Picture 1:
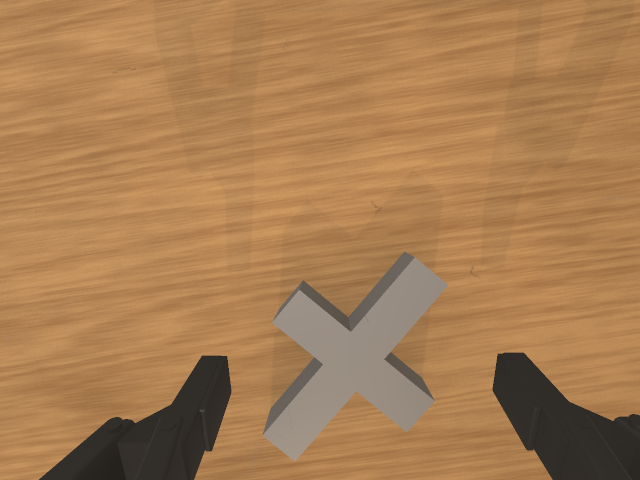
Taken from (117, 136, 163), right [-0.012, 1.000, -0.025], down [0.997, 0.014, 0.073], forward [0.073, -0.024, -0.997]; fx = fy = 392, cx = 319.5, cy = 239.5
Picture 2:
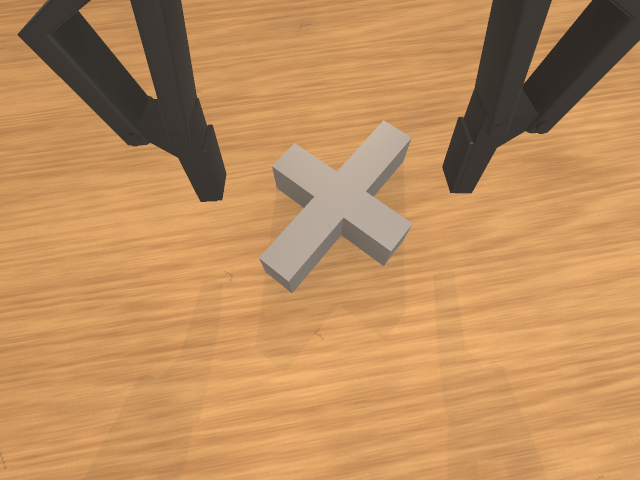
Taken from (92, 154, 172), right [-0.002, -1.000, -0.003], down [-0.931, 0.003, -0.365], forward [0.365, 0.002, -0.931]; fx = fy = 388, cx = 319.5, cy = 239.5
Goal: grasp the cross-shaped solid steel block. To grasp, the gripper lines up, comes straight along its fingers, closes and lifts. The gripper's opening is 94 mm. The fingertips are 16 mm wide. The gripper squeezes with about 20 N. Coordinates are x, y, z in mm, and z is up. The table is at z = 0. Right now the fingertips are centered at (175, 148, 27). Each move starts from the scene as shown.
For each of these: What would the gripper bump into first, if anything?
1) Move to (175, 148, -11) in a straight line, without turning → The table
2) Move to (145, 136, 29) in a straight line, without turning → Nothing
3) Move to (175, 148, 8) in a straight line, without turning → Nothing
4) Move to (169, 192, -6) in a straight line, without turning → The cross-shaped solid steel block
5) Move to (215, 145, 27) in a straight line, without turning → Nothing
